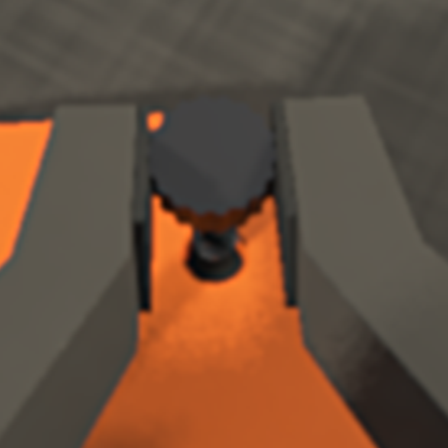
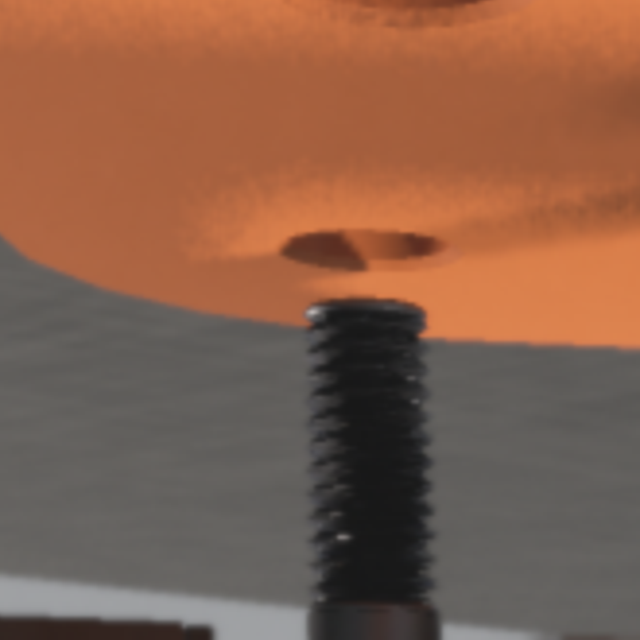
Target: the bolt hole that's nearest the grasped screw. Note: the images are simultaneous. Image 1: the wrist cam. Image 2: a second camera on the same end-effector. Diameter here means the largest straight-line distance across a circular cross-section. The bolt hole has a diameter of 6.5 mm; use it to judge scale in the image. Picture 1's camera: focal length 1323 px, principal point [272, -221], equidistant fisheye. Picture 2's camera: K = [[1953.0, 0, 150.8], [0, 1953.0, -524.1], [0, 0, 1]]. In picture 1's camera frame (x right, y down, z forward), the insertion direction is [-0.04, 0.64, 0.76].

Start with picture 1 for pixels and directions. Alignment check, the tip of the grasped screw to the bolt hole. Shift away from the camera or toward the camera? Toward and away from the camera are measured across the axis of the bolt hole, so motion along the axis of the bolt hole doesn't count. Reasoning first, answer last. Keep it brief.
Picture 1: tip at [215, 238], bolt hole at [215, 254]
Picture 2: tip at [365, 309], bolt hole at [369, 251]
Let g be the gap along the axis, d the offset away from picture 1's camera, and s the offset to the right in picture 1
s ≈ 0.0 mm
In picture 1 it looks 1.7 mm out along the axis: 0.34 g + 0.94 d = 1.7
In picture 2 it looks 2.1 mm out along the axis: 0.98 g + 0.21 d - 0.03 s = 2.1
Solving: g = 1.9 mm, d = 1.1 mm
Answer: Toward
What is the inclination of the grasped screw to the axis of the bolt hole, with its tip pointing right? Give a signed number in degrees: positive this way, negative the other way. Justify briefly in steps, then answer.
Tip at [215, 238]
20 mm back along its center line: [212, 163]
If it were straight, that would be at [216, 163]
The difference has a component of 4.2 px left
At about 10.89 px/mm, that's 4.2 / 10.89 = 0.4 mm
Its back end leans asin(0.4 / 20) = 1° that way, so its tip points right
Answer: 1
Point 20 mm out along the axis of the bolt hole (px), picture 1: [216, 182]
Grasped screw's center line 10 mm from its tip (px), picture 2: [373, 601]
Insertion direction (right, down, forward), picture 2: [0.05, -0.83, 0.55]
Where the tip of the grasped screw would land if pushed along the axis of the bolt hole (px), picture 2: [365, 257]
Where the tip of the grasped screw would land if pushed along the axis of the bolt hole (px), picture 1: [215, 244]
